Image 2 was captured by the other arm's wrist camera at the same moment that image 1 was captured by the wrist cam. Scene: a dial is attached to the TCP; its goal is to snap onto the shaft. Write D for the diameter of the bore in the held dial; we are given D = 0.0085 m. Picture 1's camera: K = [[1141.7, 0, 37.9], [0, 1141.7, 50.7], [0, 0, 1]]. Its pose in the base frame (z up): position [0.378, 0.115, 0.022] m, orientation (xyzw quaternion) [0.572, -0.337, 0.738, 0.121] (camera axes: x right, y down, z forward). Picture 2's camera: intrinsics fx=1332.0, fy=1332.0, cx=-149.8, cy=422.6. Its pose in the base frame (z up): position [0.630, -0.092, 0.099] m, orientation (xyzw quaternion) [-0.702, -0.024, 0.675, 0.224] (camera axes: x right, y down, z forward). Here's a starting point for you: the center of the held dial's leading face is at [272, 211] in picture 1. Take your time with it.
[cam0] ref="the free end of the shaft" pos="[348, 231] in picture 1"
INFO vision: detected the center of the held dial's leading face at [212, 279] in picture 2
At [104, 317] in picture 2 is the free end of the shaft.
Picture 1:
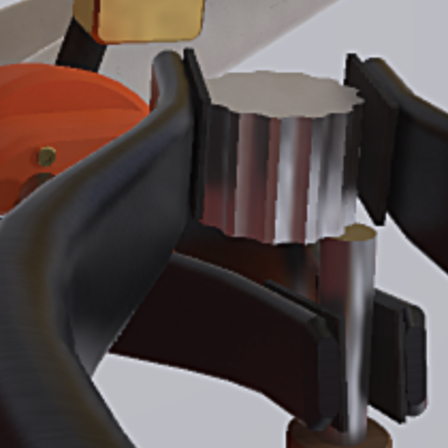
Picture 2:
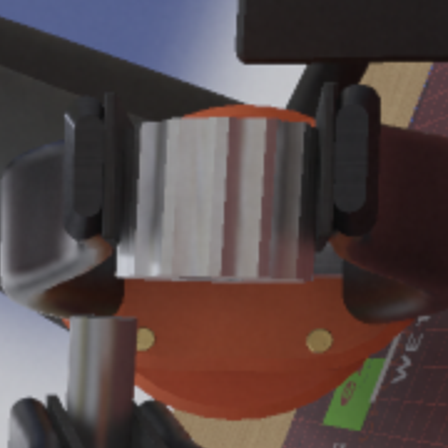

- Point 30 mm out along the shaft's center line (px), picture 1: [358, 35]
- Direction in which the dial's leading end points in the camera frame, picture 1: [0.00, 0.97, 0.26]
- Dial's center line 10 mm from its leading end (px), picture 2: [217, 197]
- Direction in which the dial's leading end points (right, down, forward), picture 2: [-0.03, 1.00, 0.08]
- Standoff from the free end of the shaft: 5.0 mm
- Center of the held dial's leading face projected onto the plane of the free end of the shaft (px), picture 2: [210, 320]
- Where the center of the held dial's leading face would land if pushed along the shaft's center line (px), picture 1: [271, 243]
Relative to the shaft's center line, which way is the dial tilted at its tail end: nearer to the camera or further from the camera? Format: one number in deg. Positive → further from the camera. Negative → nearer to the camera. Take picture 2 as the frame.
2.7
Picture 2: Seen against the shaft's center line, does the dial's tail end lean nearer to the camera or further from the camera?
Further
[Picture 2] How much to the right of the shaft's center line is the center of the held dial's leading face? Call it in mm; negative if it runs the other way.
12.7
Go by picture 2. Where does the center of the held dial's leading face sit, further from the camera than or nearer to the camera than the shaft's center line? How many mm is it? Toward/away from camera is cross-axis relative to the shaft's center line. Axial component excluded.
4.1 mm further
